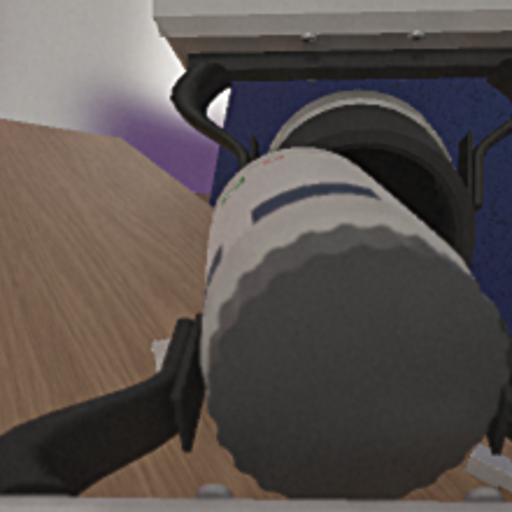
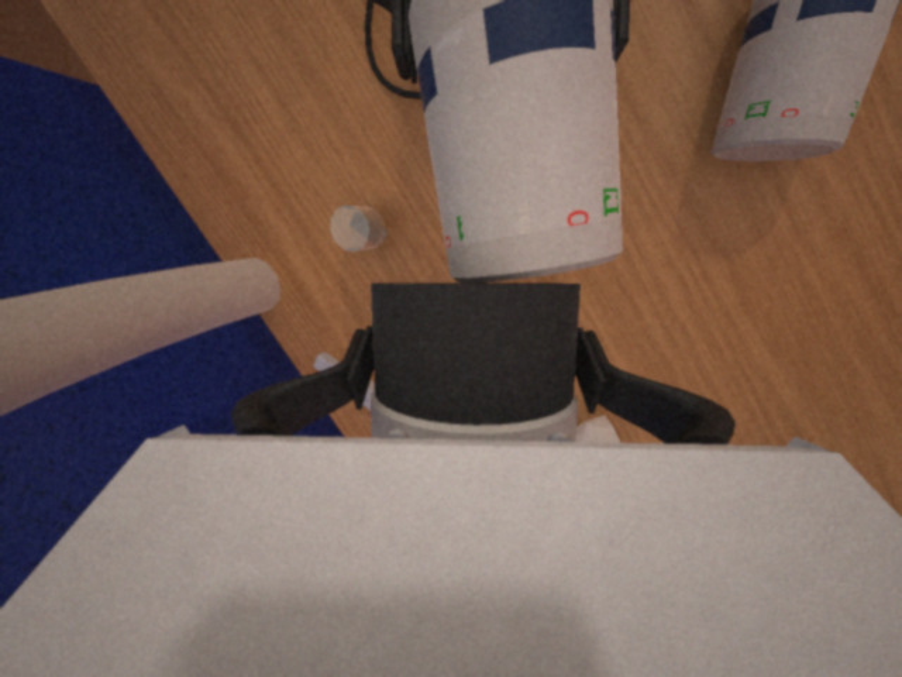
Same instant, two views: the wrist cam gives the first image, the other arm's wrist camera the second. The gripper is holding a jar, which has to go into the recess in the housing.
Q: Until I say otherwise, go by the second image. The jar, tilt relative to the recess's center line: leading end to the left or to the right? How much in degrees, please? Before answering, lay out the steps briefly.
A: Leading end at (532, 268)
50 mm back along its center line: (514, 103)
If it were straight, that would be at (538, 107)
The difference has a component of 24.7 px to the left
At about 3.3 px/mm, that's 24.7 / 3.3 = 7.5 mm
Its rear end leans asin(7.5 / 50) = 9° that way, so its leading end points to the right
So: 9° right
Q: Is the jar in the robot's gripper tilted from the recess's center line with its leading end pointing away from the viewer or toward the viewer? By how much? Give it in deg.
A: 6° away
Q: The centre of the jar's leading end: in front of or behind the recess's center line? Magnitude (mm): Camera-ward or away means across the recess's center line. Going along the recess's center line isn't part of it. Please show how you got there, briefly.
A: The second image: leading end at (532, 268), recess at (473, 283)
The first image: leading end at (299, 239), recess at (362, 244)
Let g be the gap along the axis, d the offset away from the second image's camera, and s the offset to the right in the second image
s ≈ 20.0 mm
In the second image it looks 4.9 mm out along the axis: 1.0 g + 0.01 d = 4.9
In the first image it looks -4.4 mm out along the axis: 0.4 g + 0.89 d - 0.24 s = -4.4
Solving: g = 4.9 mm, d = -1.8 mm
So: 1.8 mm in front
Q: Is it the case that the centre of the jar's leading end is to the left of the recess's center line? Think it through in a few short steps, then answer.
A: Leading end at (532, 268), recess at (473, 283)
Gap along the axis ≈ 4.9 mm
Pushed straight in, it lands at (531, 283)
Its miss has a component of 57.8 px to the right
Scale that way ≈ 2.9 px/mm
Offset = 57.8 / 2.9 = 19.9 mm
So: no
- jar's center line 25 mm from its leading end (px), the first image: (310, 266)
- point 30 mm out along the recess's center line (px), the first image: (368, 287)
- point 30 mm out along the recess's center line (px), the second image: (474, 194)
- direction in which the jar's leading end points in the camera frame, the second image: [0.16, 0.96, 0.25]
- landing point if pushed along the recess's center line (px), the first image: (300, 233)
